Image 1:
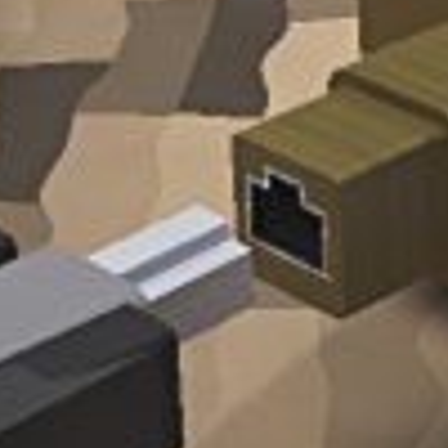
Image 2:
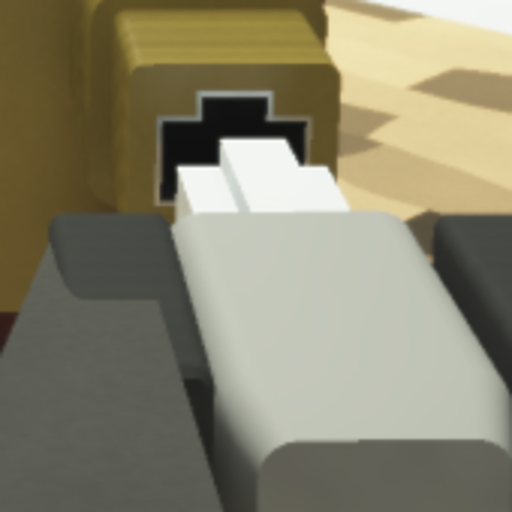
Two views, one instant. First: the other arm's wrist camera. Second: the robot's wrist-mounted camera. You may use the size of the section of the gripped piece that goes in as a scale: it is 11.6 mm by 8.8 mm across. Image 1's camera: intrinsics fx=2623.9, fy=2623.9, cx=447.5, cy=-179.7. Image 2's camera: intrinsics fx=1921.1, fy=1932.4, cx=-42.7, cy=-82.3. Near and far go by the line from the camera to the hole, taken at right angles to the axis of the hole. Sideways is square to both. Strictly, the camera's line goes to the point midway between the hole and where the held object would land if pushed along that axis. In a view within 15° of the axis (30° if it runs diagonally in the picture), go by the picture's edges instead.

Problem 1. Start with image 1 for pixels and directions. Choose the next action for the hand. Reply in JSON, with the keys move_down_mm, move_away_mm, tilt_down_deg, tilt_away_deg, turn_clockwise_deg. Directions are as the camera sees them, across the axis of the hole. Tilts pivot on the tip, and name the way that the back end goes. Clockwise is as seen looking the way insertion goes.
{"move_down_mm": 0.0, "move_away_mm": -0.1, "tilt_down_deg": -1, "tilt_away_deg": 0, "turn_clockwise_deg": 0}
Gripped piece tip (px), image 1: (218, 258)
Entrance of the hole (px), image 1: (286, 226)
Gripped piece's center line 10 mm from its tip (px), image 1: (143, 295)
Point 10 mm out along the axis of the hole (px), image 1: (214, 260)
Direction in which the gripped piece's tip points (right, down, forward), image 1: [0.70, -0.27, 0.66]
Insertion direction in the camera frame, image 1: [0.71, -0.25, 0.65]
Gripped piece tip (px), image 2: (249, 204)
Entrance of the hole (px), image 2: (232, 161)
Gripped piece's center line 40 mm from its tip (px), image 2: (363, 470)
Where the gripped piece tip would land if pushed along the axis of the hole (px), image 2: (232, 162)
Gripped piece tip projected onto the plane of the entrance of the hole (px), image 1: (286, 226)
